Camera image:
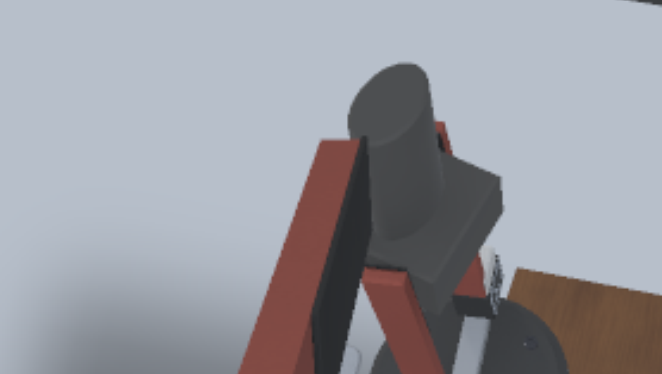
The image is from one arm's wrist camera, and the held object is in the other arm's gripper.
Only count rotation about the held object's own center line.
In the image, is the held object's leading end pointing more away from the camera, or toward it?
toward
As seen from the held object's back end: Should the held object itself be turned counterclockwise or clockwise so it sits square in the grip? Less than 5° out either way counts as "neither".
clockwise
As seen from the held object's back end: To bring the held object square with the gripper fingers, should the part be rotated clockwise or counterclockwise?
clockwise
